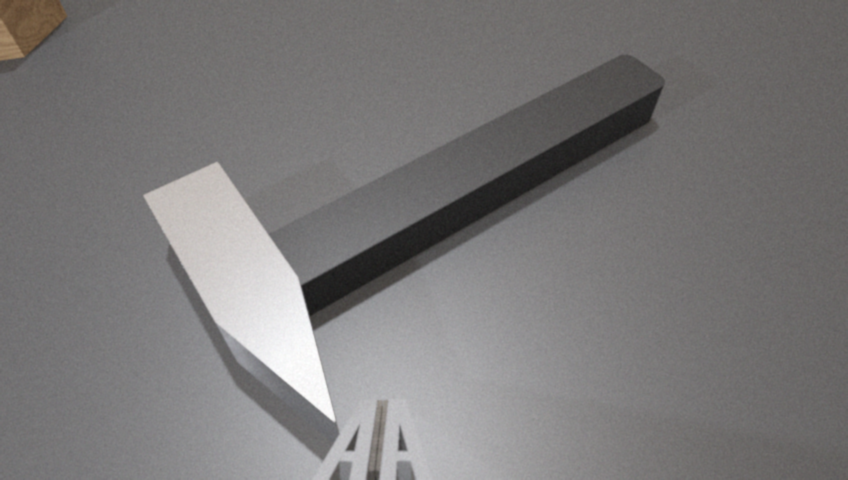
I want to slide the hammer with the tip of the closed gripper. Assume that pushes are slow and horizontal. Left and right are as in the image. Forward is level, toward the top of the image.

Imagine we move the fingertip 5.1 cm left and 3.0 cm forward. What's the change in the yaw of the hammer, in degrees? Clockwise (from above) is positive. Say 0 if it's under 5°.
44

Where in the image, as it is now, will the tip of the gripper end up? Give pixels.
(206, 309)

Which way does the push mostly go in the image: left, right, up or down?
left

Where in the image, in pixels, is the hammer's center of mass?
(270, 270)

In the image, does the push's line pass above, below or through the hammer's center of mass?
Below it
